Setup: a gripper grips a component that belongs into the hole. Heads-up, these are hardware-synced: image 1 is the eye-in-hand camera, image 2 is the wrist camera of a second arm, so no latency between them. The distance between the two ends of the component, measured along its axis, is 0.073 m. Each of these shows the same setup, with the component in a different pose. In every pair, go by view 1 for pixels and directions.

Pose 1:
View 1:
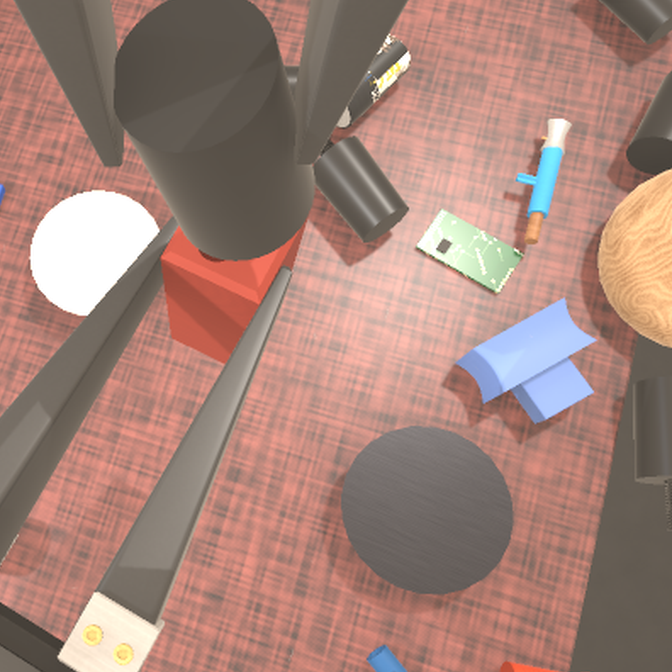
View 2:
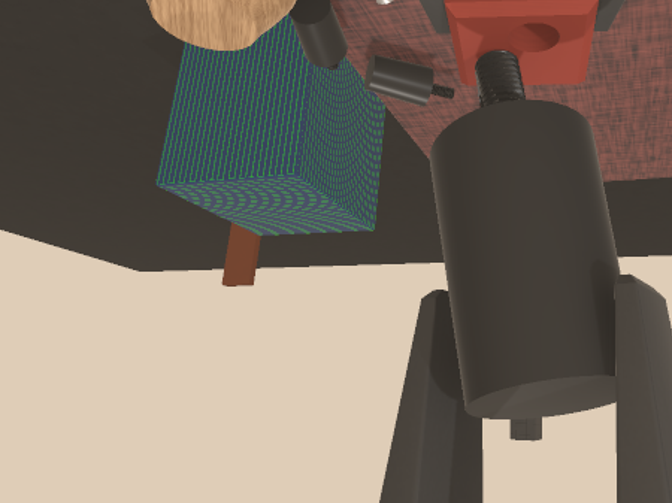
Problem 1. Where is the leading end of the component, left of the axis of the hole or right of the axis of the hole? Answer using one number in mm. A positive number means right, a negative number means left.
10.5
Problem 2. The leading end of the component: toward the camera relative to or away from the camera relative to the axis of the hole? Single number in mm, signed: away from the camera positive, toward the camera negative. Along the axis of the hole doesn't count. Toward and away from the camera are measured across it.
4.4
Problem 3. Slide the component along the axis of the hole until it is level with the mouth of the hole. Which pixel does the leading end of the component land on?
[257, 231]
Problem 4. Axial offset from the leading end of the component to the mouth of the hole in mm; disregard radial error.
1.3 mm

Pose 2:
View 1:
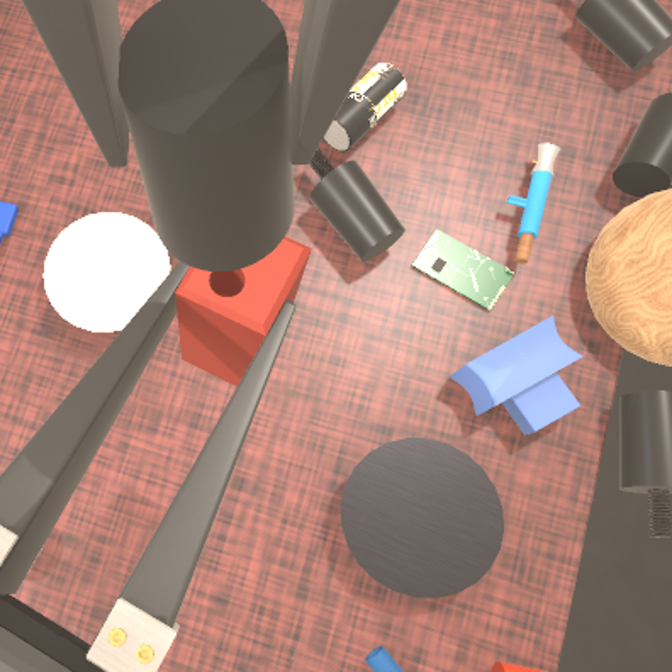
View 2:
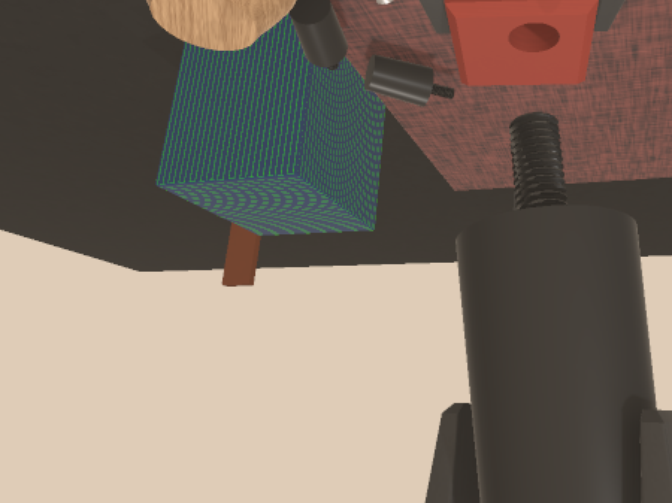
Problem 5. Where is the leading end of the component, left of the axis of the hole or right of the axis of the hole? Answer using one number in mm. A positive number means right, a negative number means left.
0.0
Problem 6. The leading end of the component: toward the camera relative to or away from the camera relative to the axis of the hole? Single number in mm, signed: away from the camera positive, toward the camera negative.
0.0
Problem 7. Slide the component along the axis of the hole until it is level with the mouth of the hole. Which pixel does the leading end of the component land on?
[227, 280]
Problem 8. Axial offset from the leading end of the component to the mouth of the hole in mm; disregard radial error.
19.5 mm

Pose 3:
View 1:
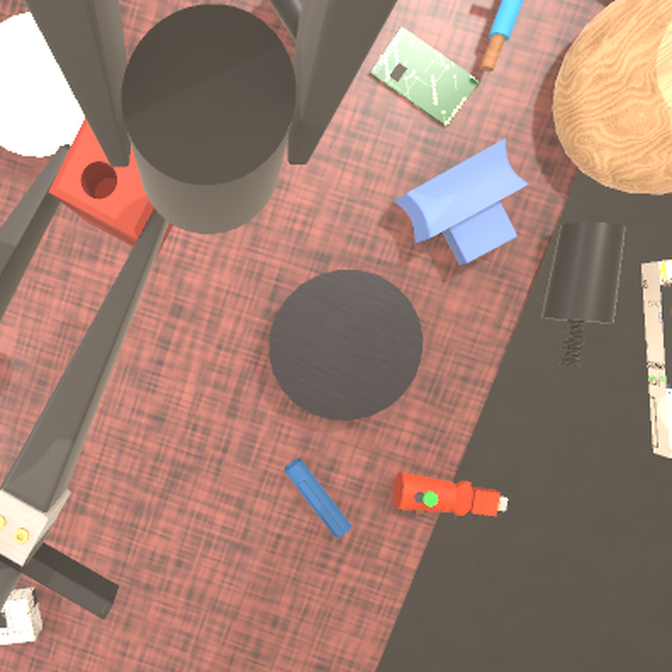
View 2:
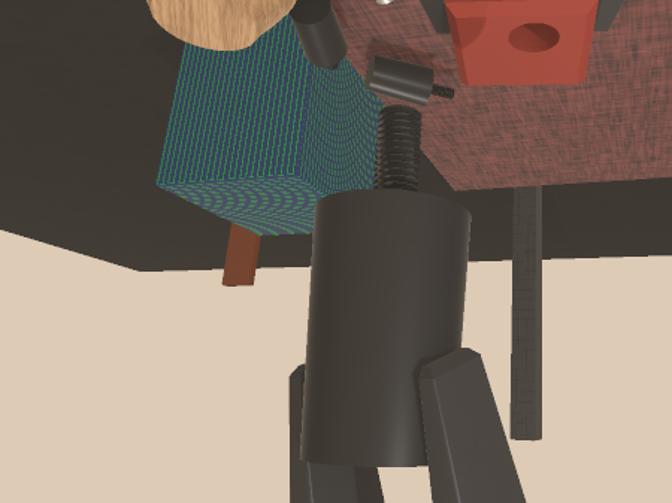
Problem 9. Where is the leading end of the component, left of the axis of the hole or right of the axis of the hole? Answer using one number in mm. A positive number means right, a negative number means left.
32.0
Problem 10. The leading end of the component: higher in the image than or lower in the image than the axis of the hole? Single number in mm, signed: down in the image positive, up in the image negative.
3.3
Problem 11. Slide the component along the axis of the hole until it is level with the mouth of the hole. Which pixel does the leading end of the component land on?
[210, 189]
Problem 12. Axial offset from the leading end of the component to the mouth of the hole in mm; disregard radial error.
10.9 mm
